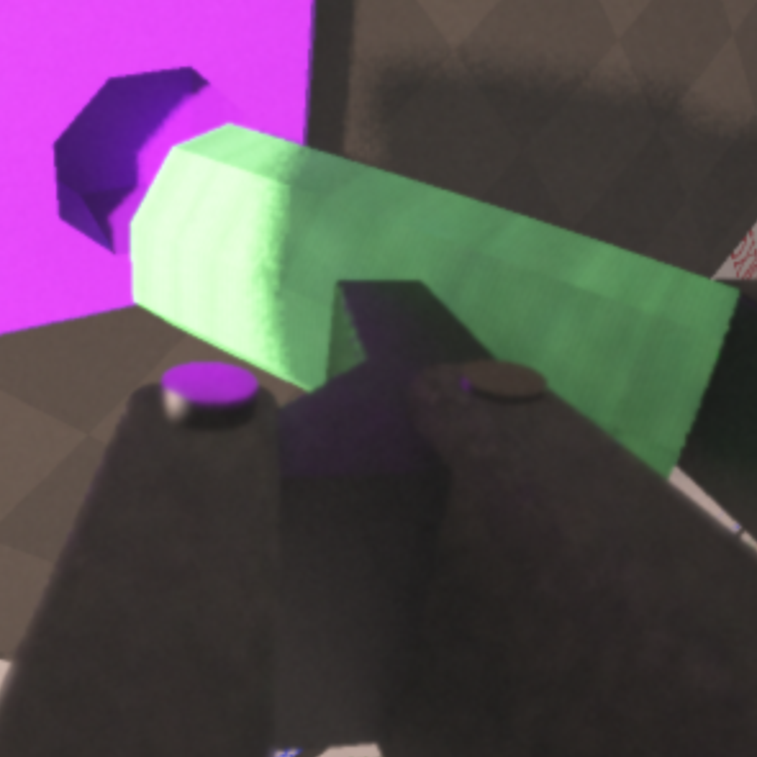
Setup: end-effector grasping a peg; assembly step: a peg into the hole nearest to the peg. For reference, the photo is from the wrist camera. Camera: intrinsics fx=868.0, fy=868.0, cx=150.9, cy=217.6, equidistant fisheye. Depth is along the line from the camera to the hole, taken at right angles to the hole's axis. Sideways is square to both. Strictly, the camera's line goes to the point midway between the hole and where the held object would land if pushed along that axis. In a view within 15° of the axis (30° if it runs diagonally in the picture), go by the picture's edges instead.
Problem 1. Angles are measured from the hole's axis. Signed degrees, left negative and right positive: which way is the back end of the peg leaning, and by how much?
+24°
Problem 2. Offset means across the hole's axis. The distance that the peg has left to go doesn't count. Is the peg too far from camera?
Yes
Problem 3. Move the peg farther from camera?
No
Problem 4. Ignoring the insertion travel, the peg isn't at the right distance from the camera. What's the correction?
Bring it closer to the camera.
